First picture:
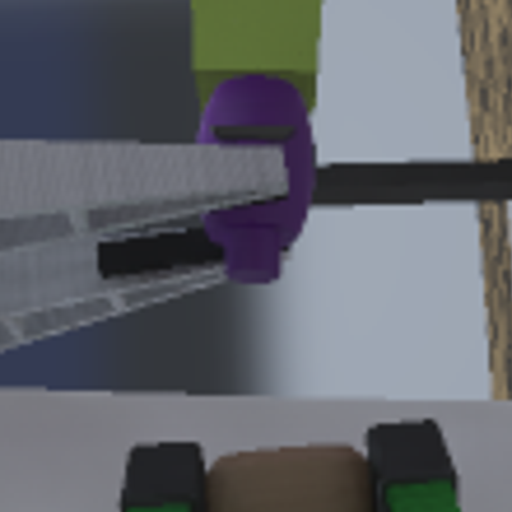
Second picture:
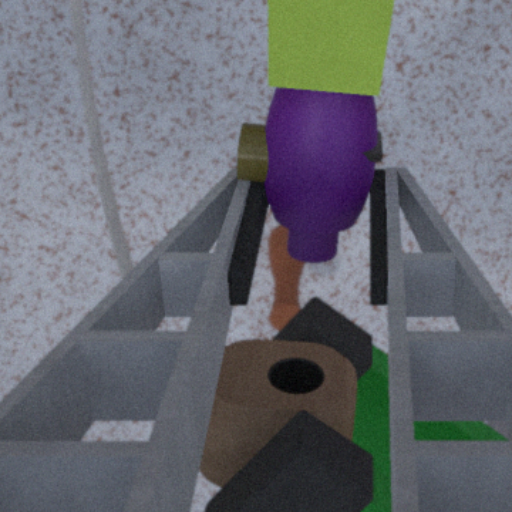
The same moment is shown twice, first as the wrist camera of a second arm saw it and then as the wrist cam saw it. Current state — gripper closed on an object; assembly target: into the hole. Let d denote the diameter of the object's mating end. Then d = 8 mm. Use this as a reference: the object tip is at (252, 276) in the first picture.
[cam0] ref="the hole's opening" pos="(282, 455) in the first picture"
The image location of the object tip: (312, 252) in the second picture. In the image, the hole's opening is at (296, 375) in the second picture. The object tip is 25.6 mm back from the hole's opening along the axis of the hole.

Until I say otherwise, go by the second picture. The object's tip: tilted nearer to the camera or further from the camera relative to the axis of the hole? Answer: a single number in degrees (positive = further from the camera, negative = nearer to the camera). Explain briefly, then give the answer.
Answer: If it were straight, the object would be seen about 60° from end-on
It's seen about 66° from end-on
Its tail end leans 66 - 60 = 6° further from the camera, so its tip points nearer to the camera
=> -6

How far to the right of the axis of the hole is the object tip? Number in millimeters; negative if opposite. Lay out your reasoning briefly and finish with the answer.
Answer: Tip at (312, 252), hole at (296, 375)
Gap along the axis ≈ 25.6 mm
Pushed straight in, it lands at (302, 383)
Its miss has a component of 6.3 px to the right
Scale that way ≈ 5.85 px/mm
Offset = 6.3 / 5.85 = 1.1 mm
=> 1.1

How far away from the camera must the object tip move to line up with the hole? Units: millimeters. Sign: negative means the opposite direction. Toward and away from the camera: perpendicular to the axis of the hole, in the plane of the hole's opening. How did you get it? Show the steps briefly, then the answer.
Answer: The second picture: tip at (312, 252), hole at (296, 375)
The first picture: tip at (252, 276), hole at (282, 455)
Let g be the gap along the axis, d the offset away from the second picture's camera, and s the offset to the right in the second picture
s ≈ 1.1 mm
In the second picture it looks 18.8 mm out along the axis: 0.79 g + 0.62 d = 18.8
In the first picture it looks -2.1 mm across the axis (right is positive): 1.0 d + 0.03 s = -2.1
Solving: g = 25.5 mm, d = -2.1 mm
=> 2.1
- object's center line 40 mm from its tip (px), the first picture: (258, 27)
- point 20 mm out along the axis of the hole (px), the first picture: (270, 315)
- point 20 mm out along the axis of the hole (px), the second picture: (303, 275)
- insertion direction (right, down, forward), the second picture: [-0.09, 0.93, 0.37]
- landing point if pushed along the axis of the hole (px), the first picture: (267, 455)
